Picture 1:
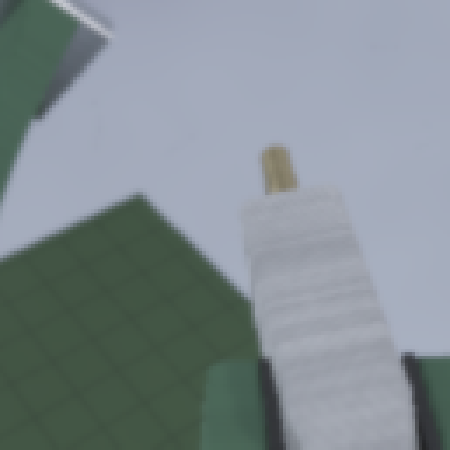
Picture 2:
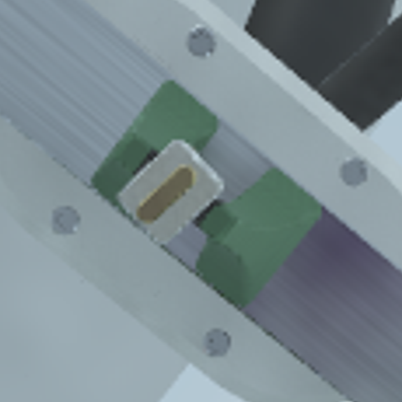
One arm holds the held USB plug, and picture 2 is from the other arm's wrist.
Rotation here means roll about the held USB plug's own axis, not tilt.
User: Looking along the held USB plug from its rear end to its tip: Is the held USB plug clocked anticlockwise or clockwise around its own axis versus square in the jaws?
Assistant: Anticlockwise

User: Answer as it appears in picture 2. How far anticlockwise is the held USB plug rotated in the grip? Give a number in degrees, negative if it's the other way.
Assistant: -9

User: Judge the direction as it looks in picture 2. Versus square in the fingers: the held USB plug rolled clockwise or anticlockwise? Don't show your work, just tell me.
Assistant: Clockwise

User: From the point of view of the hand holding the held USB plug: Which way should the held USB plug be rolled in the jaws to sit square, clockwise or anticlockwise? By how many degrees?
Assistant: Clockwise, 9 degrees
